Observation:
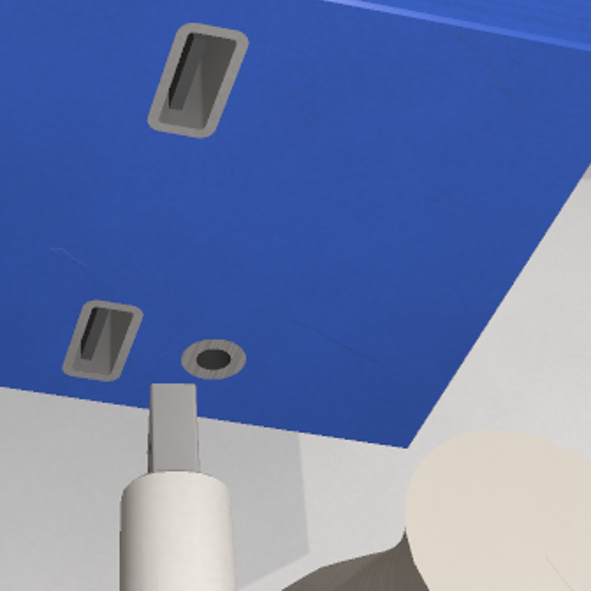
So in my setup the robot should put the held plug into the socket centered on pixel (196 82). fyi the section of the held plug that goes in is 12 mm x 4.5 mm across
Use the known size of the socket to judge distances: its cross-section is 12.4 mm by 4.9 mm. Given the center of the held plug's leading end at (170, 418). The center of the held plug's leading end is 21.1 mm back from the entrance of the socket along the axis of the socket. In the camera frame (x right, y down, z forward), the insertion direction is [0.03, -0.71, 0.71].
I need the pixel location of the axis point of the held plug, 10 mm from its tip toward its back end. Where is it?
(173, 501)
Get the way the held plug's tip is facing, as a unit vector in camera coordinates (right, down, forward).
[0.02, -0.70, 0.71]
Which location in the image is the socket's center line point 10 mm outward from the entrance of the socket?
(199, 152)
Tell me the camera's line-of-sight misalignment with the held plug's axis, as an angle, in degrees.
54
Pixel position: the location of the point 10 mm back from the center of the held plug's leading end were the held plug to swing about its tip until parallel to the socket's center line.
(172, 502)
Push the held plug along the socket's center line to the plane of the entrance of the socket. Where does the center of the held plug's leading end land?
(168, 262)
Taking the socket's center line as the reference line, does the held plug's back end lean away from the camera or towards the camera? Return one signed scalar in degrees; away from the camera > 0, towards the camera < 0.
-1
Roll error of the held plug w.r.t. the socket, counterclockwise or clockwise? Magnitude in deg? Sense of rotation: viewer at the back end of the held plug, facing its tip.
12° counterclockwise
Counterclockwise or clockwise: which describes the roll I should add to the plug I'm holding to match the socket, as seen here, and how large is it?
Clockwise, 12°.
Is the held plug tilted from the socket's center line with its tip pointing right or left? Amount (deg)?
1° left
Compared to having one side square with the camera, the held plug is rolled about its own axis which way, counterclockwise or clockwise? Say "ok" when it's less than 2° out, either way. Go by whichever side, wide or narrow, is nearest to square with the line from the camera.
Clockwise
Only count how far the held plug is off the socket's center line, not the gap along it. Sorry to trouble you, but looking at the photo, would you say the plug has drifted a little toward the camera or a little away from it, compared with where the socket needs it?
away
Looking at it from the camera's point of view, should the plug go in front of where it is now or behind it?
front
